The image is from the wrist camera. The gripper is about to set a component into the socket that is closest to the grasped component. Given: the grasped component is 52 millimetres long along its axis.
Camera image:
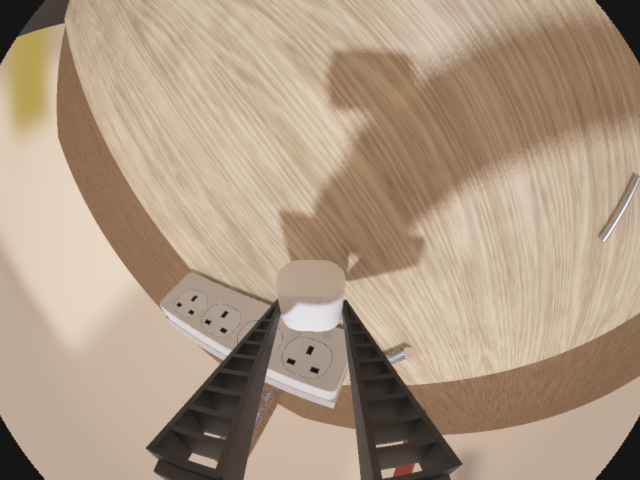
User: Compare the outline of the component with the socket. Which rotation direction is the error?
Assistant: Counterclockwise
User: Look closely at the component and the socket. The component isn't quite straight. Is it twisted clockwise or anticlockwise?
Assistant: anticlockwise
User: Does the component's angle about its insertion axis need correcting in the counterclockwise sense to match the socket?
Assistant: No.
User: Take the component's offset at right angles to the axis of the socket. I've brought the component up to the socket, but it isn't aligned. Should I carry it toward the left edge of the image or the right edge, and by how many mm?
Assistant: The left edge, 6 mm
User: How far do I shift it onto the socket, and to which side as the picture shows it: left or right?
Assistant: 6 mm to the left
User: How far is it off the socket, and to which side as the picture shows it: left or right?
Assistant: 6 mm to the right
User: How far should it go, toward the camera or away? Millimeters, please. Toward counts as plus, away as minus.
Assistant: +6 mm
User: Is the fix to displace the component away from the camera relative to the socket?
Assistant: No
